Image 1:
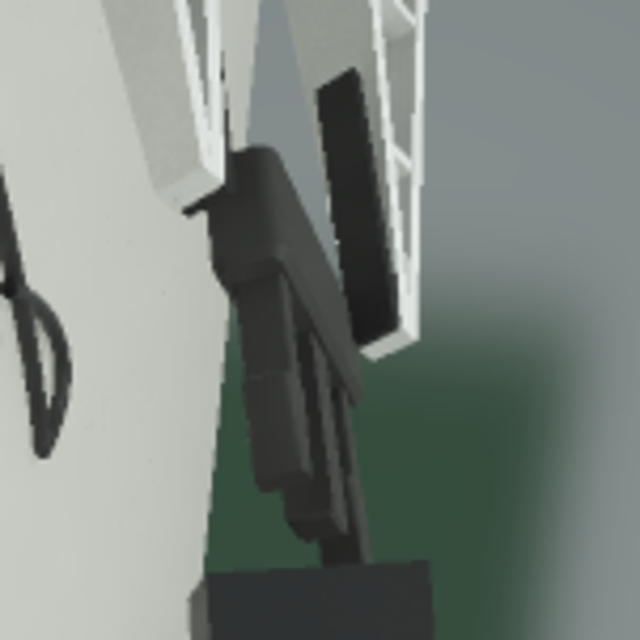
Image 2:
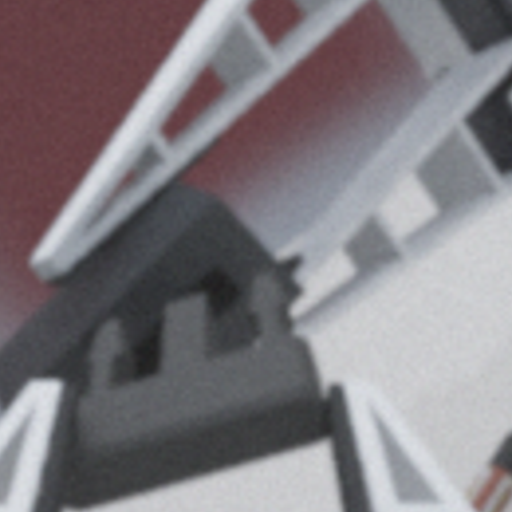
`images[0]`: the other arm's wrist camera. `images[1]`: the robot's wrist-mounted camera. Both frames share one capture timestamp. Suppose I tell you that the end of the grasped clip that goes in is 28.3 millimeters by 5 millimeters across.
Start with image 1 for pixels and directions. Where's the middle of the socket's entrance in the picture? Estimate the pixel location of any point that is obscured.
(290, 582)

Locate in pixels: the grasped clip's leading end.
(317, 530)

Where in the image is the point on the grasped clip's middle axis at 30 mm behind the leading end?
(288, 287)

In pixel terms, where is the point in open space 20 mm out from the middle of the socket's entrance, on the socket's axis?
(277, 394)

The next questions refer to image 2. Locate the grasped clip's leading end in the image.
(191, 312)

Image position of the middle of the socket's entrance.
(159, 351)

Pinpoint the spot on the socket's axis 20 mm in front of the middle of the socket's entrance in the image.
(196, 387)

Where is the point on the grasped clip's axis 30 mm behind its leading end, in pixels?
(189, 425)

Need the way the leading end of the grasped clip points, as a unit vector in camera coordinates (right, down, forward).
[0.00, -0.41, 0.91]

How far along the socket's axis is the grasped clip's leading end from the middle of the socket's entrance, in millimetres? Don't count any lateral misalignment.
4.7 mm

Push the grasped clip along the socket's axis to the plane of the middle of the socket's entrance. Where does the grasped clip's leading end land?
(182, 306)

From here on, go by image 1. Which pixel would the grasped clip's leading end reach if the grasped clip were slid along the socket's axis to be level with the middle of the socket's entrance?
(321, 576)

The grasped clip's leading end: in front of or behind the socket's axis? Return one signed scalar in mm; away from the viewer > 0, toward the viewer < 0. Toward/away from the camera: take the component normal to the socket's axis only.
-6.6

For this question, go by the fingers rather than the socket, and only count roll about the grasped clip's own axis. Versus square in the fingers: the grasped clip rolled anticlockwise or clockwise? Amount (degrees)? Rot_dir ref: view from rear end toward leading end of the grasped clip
Anticlockwise, 19°

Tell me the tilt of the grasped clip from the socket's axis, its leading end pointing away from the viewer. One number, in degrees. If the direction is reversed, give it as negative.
-21

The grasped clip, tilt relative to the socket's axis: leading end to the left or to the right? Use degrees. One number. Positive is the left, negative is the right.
-2

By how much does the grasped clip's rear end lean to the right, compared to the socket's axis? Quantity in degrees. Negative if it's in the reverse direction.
-2

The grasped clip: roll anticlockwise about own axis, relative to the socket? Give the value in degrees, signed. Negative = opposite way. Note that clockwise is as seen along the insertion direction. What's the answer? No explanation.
-22

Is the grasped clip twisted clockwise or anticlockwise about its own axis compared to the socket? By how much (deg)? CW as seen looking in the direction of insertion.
Clockwise, 22°
